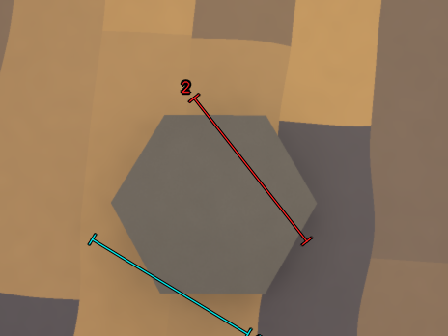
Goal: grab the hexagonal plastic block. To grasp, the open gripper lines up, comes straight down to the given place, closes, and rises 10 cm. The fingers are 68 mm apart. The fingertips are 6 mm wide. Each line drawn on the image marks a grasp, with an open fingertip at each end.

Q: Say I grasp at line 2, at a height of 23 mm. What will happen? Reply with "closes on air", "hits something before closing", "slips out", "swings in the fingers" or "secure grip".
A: closes on air
